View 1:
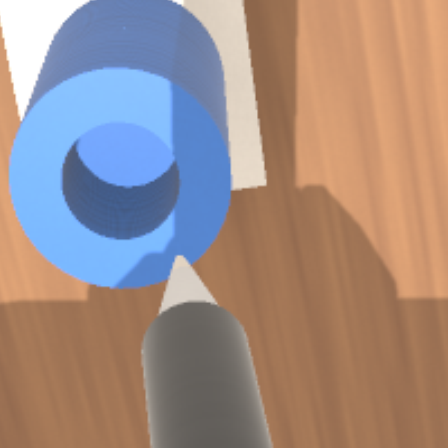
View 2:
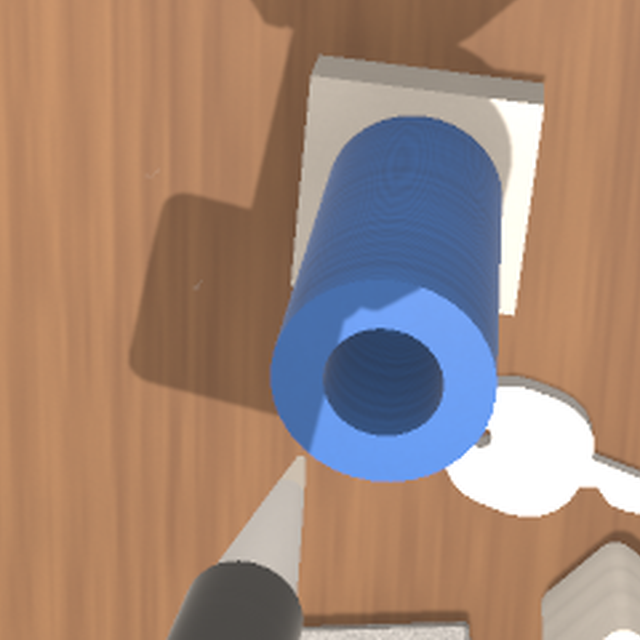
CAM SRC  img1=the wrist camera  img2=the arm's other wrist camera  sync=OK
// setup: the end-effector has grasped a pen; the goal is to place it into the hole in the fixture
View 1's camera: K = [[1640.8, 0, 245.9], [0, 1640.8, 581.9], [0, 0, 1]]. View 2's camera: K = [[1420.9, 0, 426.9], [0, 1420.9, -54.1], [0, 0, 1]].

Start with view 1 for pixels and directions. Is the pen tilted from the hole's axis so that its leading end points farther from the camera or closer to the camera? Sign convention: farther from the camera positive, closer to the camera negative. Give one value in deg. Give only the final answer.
-2
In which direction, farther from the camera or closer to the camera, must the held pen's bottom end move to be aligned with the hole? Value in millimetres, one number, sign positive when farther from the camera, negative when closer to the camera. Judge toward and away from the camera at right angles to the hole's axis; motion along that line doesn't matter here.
-1.8
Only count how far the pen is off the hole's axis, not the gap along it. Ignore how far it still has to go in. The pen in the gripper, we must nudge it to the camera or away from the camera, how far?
To the camera, 1.8 mm.
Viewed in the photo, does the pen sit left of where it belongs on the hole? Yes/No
No
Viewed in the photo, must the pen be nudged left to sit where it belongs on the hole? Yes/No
Yes
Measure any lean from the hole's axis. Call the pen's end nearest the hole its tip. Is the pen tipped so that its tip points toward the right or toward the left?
Its tip points toward the left.
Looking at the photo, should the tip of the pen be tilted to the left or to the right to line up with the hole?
To the right.
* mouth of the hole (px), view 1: [120, 181]
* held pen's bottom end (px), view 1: [179, 259]
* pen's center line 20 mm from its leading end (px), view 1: [192, 333]
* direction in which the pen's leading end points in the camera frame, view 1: [-0.10, -0.53, 0.84]
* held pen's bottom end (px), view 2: [301, 460]
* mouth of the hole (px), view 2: [383, 382]
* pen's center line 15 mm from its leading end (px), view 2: [267, 549]
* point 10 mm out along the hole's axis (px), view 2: [374, 433]
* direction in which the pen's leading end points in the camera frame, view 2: [0.12, -0.19, 0.97]
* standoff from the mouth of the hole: 21.5 mm
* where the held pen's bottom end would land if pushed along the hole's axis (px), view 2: [328, 348]
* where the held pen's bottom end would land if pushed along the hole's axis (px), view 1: [181, 202]
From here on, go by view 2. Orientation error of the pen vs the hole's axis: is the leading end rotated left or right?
right
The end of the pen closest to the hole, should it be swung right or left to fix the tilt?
It should be swung left.
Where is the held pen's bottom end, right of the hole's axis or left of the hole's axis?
left
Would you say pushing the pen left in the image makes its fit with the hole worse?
Yes
